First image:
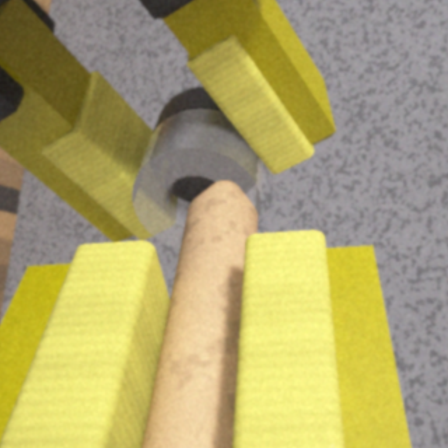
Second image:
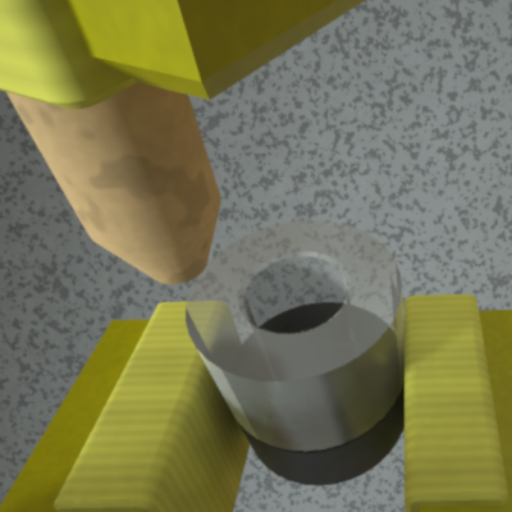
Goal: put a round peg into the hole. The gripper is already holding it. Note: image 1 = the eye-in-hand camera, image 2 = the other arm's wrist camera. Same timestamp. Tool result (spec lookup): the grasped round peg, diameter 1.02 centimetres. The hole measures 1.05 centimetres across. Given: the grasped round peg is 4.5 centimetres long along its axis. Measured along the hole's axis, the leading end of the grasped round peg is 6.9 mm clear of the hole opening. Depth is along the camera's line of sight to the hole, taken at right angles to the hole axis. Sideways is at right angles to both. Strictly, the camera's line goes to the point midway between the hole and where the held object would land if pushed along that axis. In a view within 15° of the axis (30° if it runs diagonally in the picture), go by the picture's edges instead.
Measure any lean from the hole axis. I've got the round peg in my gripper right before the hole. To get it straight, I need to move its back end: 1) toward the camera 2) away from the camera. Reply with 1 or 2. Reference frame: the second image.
1
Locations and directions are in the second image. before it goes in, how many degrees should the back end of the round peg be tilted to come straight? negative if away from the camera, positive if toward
+2°
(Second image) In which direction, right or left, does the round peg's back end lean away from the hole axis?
right
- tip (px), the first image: (225, 192)
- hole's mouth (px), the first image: (197, 203)
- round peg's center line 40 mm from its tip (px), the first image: (197, 435)
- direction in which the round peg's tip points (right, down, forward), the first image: [-0.02, -0.63, 0.78]
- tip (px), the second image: (179, 265)
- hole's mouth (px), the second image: (295, 290)
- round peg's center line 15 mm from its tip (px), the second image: (108, 103)
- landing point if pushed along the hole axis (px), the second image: (204, 315)
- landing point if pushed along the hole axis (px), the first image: (228, 168)
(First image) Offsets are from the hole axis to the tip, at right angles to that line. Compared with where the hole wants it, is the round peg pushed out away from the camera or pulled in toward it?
Pulled in
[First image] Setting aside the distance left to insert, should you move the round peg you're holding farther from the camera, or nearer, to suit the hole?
Farther
